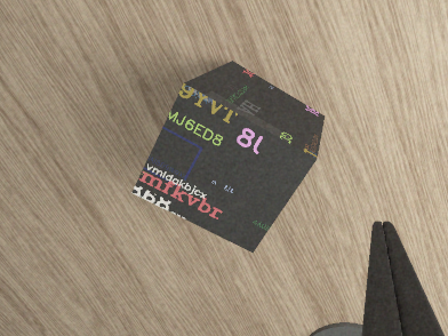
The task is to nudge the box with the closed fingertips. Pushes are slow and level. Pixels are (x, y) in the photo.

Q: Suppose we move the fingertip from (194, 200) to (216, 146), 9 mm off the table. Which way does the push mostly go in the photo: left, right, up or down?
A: up

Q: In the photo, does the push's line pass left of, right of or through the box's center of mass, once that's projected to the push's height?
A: Left of it

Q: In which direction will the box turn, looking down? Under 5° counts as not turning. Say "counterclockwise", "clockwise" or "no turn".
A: clockwise
